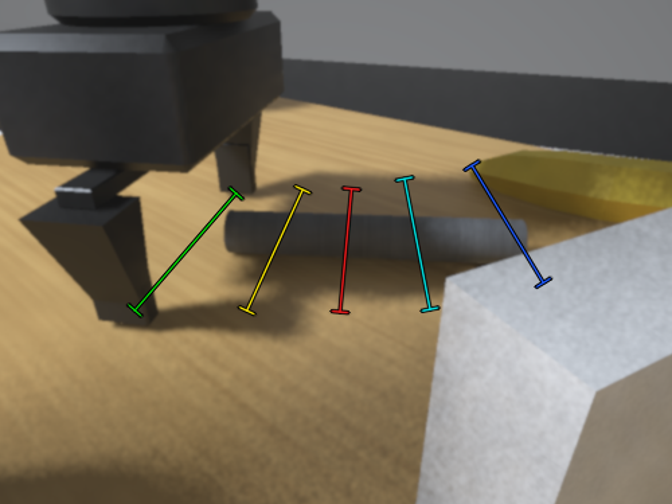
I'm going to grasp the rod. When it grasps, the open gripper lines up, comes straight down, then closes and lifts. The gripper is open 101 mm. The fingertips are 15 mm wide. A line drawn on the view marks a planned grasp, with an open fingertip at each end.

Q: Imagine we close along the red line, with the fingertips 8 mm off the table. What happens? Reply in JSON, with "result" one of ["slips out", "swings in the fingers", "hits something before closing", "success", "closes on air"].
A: {"result": "success"}
